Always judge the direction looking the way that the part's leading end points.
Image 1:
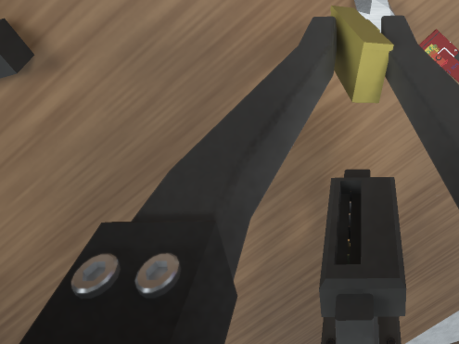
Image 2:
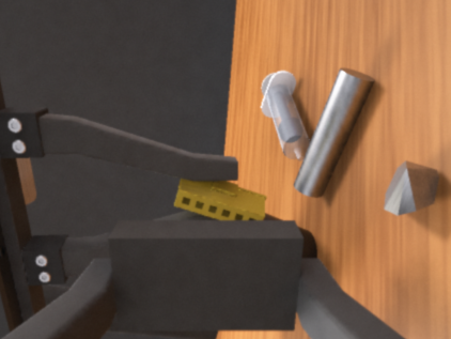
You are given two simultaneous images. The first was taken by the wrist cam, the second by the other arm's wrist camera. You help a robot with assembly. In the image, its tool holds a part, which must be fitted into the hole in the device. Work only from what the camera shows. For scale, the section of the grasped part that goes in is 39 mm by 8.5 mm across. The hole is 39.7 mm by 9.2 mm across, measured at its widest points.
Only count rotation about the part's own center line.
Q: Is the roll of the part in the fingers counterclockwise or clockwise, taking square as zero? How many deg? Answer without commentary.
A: 17.8° counterclockwise
